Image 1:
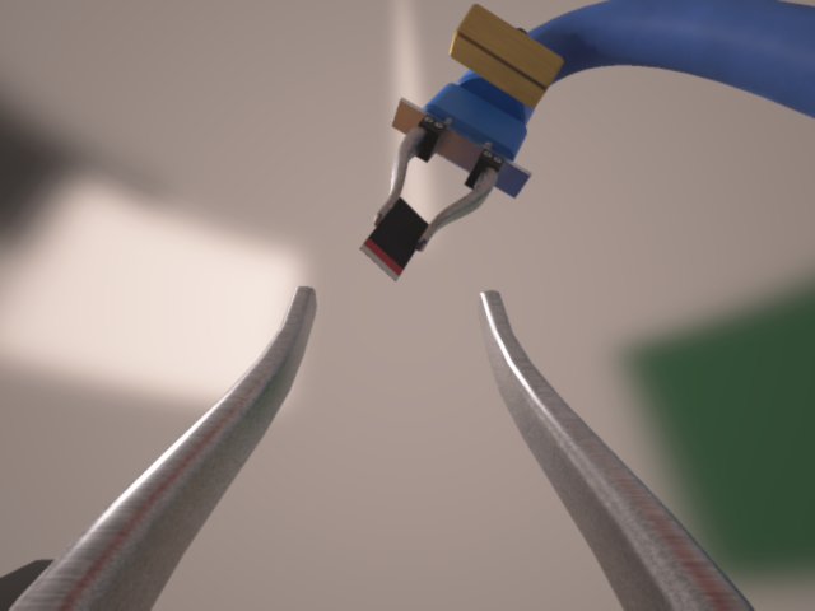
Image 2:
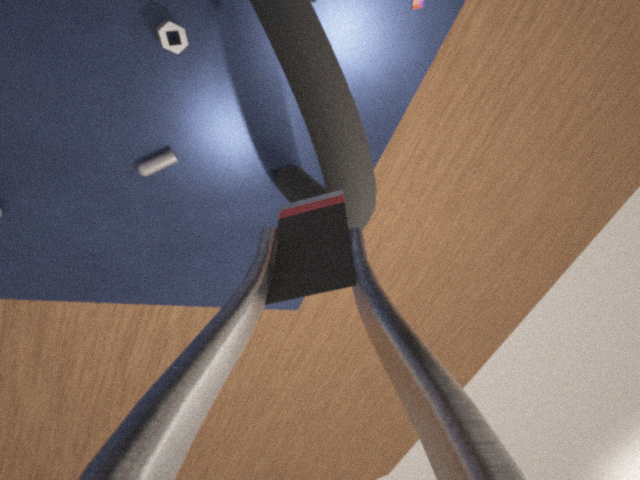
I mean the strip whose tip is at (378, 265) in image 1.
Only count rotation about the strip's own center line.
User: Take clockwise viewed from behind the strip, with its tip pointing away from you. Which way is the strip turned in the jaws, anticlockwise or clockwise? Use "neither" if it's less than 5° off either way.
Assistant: Anticlockwise
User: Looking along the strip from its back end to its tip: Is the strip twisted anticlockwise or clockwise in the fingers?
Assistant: Anticlockwise
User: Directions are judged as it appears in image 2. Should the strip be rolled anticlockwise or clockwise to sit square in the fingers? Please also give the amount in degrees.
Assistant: Clockwise, 18°
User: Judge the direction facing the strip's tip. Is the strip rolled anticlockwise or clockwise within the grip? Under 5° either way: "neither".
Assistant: Clockwise
